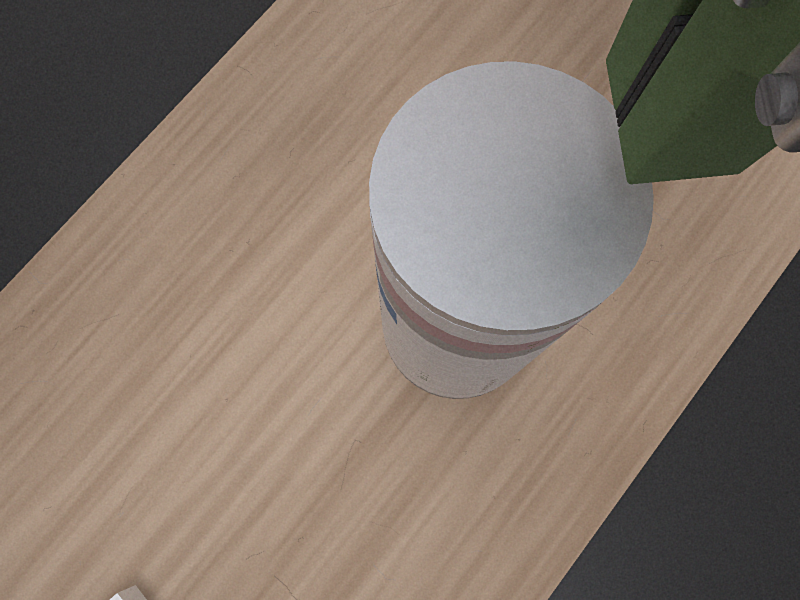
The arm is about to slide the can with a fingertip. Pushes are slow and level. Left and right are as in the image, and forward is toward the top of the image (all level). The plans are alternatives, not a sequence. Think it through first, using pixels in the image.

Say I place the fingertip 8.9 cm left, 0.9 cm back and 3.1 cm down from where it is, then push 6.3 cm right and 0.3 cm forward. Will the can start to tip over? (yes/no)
Center of mass: (475, 278)
Path: (161, 228) to (488, 214)
The push is 12.7 cm up, and the edge of the base is 2.6 cm past the center of mass.
Tipping takes table friction over about 0.2, and most tables have more.
Answer: yes

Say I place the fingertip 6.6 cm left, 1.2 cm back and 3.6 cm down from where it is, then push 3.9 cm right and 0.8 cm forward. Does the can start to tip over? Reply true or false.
Center of mass: (475, 278)
Path: (283, 252) to (480, 214)
The push is 12.2 cm up, and the edge of the base is 2.6 cm past the center of mass.
Tipping takes table friction over about 0.2, and most tables have more.
Answer: true
